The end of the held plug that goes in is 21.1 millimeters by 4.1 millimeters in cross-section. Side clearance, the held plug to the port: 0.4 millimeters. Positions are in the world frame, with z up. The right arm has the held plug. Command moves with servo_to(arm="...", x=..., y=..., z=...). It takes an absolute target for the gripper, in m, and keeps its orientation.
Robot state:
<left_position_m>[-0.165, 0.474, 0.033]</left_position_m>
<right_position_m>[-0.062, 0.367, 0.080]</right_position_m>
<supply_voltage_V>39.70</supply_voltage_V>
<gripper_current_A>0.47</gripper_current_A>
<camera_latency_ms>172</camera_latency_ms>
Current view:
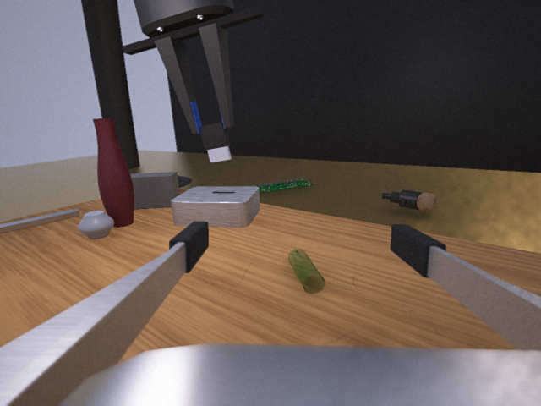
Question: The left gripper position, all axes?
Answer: [-0.165, 0.474, 0.033]
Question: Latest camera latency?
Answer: 172 ms
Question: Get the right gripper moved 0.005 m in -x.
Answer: servo_to(arm="right", x=-0.067, y=0.367, z=0.080)
